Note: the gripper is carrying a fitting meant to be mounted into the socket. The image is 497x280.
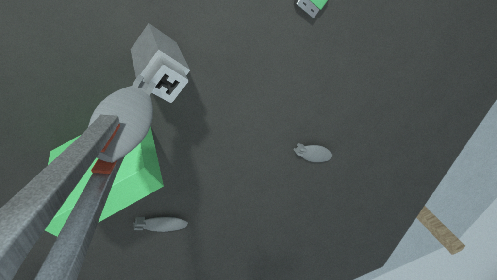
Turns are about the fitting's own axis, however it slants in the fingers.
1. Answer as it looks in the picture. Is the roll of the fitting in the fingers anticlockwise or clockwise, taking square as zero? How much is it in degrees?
clockwise, 29 deg

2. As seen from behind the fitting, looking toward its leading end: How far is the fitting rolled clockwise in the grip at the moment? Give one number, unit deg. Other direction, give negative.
29

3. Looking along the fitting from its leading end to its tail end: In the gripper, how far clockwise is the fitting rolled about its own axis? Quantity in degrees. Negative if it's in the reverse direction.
-29

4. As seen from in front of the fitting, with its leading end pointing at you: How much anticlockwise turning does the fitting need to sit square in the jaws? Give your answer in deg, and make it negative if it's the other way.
-29
